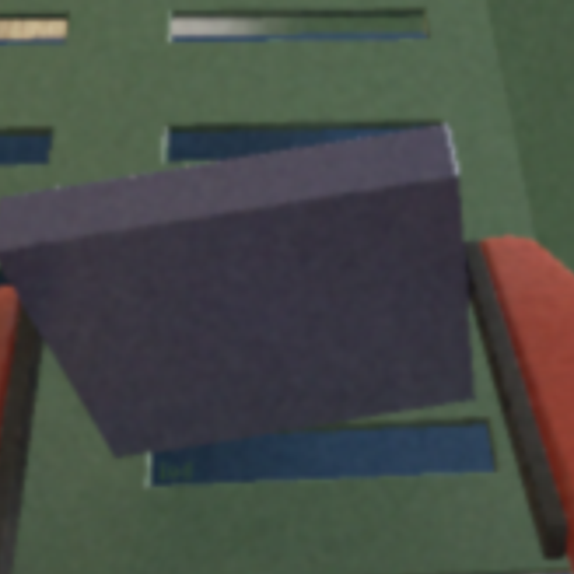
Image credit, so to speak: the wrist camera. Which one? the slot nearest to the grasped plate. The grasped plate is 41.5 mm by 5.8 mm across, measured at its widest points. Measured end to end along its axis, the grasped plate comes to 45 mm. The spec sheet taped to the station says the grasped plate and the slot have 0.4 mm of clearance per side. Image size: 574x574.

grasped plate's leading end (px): (293, 405)
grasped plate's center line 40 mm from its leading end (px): (233, 218)
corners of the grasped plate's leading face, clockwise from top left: (116, 410), (465, 353), (475, 400), (115, 459)
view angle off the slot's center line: 23°
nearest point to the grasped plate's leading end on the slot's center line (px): (327, 405)
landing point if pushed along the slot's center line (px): (290, 451)
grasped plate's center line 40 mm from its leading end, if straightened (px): (304, 209)
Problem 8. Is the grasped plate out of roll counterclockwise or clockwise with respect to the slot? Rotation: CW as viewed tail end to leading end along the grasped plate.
counterclockwise
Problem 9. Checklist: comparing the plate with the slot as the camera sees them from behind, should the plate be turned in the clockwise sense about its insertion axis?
Yes
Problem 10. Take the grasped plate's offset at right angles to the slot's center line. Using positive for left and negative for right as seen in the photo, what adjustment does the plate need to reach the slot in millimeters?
-3.9 mm
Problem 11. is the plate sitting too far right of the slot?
no
